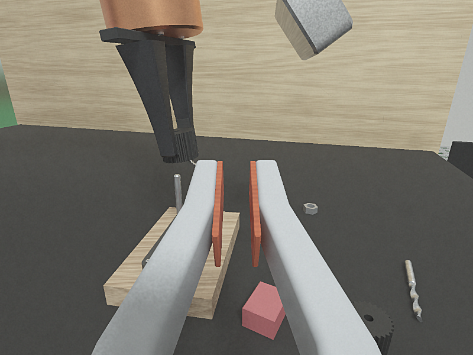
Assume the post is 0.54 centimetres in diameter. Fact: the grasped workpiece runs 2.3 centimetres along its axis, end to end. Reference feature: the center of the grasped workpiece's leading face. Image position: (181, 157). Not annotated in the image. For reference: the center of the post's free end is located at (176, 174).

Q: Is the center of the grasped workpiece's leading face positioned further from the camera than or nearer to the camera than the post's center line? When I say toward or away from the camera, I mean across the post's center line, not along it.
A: further

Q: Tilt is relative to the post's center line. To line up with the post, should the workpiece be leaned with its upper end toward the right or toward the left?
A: Its upper end should be leaned toward the right.

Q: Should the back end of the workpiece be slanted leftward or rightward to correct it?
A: It should be slanted rightward.

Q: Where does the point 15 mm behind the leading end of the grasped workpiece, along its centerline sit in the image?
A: (177, 140)

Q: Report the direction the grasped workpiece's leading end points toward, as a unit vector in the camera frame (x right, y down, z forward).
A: [0.12, 0.93, 0.34]

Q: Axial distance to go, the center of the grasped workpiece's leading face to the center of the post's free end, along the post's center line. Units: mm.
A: 12 mm

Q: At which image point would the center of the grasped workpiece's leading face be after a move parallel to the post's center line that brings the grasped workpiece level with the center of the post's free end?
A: (182, 170)
